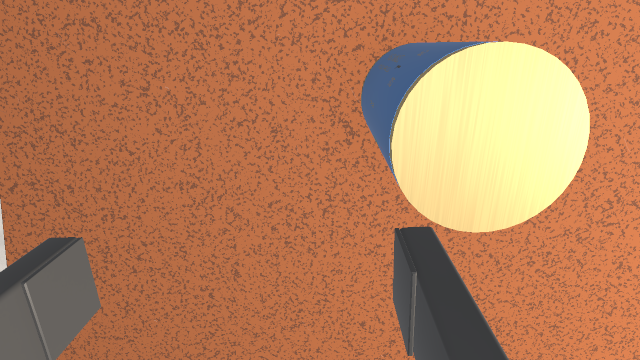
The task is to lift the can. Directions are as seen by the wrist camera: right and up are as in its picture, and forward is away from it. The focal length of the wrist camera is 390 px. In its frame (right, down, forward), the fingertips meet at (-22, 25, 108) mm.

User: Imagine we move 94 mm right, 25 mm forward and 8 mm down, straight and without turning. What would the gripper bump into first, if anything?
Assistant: Nothing
